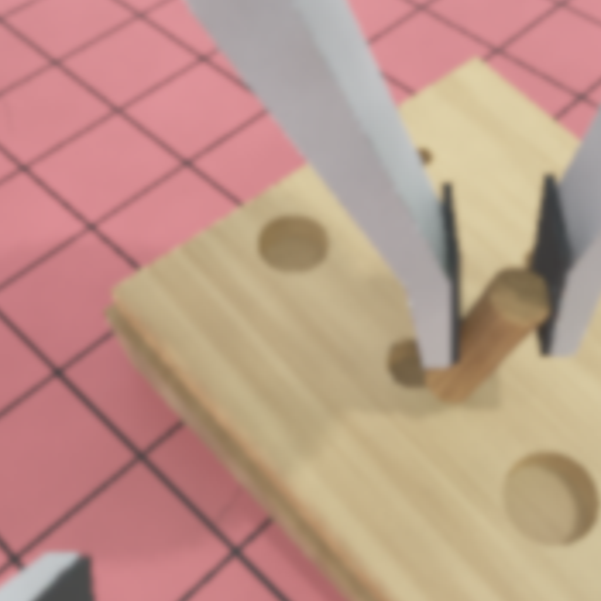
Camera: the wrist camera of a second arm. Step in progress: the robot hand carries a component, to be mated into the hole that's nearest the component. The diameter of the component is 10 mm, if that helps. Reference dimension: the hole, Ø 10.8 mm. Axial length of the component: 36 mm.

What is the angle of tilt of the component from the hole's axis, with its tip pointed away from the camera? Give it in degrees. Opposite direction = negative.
2
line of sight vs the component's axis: 28 degrees

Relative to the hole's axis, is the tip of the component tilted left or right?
left

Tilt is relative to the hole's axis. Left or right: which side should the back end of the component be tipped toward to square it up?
Left
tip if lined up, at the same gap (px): (415, 357)
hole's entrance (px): (414, 362)
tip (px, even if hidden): (449, 380)
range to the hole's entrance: 15.2 cm
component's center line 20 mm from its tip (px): (485, 337)
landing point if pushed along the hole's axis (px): (447, 385)
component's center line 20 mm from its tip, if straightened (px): (464, 328)
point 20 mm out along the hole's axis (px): (424, 309)
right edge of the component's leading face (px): (470, 387)
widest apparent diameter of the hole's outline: 55 px
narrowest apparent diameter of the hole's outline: 48 px
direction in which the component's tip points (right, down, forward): [-0.26, 0.34, 0.91]

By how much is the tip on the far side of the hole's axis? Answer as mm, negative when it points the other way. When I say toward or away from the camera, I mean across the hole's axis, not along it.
-3.3
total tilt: 11 degrees
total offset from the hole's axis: 8.1 mm
